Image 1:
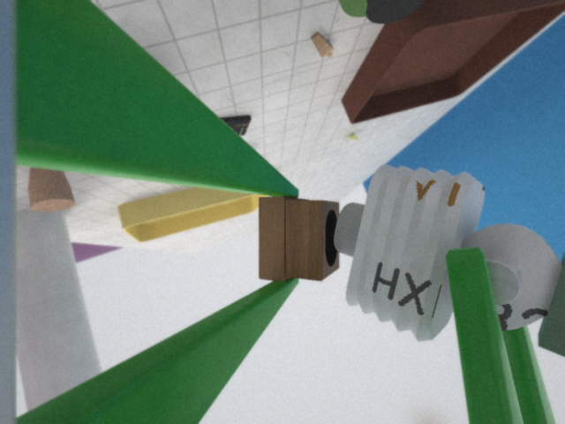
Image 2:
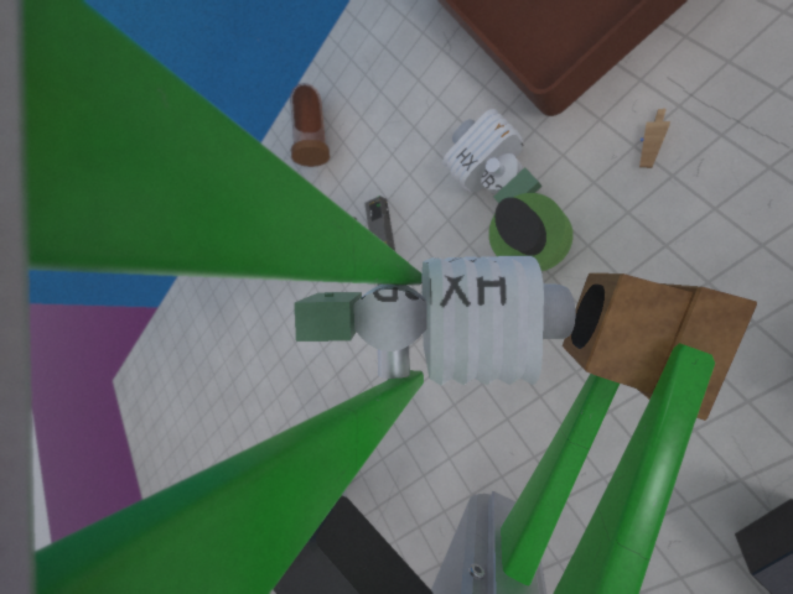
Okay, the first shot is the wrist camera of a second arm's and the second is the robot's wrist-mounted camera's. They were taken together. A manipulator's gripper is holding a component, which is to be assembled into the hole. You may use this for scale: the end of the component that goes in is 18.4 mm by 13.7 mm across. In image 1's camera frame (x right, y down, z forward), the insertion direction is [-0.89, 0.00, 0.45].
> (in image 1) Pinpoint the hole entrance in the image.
(331, 237)

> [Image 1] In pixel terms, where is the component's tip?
(345, 227)

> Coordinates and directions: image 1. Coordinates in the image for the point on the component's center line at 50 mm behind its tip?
(534, 282)

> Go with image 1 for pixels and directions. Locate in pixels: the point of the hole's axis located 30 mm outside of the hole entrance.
(424, 241)

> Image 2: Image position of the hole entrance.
(586, 315)

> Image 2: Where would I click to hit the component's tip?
(560, 310)

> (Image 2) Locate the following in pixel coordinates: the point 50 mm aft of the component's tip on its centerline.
(369, 313)

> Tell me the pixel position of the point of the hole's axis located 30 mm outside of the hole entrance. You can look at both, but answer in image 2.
(468, 279)

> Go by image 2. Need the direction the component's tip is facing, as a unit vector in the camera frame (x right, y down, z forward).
[1.00, -0.02, -0.03]

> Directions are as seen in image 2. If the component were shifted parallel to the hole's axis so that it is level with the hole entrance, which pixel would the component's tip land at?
(581, 317)

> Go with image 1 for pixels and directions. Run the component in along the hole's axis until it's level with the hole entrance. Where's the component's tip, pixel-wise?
(331, 226)

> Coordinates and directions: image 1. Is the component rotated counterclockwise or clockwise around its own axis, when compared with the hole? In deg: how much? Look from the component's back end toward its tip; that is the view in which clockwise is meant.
0 deg

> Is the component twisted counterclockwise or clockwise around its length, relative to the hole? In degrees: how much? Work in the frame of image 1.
0 deg

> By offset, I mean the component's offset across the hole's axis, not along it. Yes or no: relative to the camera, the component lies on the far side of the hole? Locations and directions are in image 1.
No

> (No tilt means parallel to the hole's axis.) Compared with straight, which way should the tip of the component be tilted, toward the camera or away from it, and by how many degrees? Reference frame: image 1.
Toward the camera, 17°

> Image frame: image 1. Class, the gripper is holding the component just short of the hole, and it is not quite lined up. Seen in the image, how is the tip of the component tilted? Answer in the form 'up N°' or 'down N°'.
up 14°

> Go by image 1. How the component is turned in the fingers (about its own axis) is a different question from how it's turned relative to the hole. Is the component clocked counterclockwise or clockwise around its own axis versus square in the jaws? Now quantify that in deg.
clockwise, 6 deg

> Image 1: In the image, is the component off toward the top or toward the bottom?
Top

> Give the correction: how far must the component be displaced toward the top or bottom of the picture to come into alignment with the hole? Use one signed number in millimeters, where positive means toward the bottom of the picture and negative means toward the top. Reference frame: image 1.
+4.0 mm

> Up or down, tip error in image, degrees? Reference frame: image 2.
Up 18°
